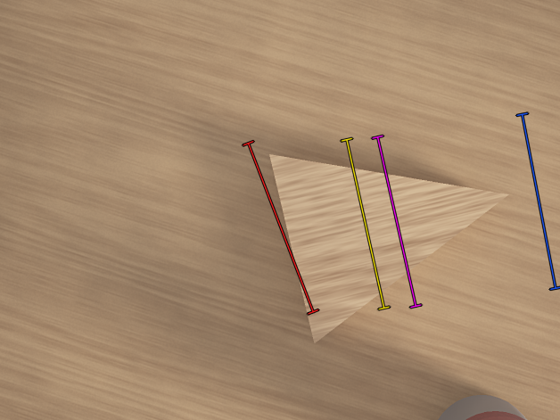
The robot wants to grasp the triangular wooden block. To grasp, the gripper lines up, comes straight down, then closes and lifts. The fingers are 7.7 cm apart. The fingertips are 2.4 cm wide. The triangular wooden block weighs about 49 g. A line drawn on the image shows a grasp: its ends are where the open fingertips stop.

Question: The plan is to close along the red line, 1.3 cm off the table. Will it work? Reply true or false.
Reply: false
